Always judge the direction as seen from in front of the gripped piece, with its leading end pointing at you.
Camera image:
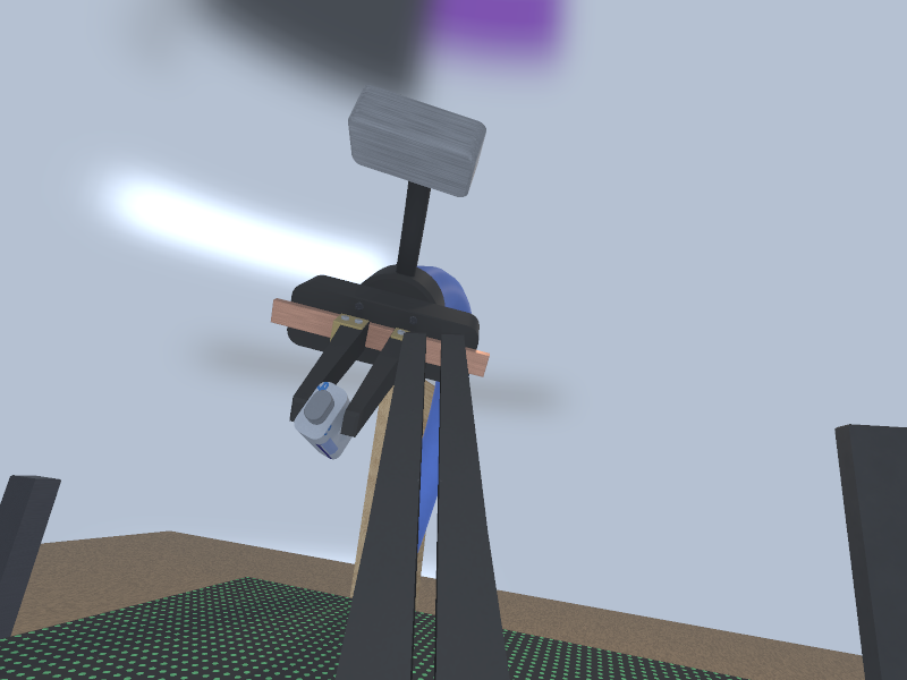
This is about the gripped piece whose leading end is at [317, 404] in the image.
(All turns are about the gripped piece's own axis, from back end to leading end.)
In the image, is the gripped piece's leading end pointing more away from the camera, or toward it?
toward

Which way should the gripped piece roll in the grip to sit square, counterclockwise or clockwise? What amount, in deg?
counterclockwise, 15°
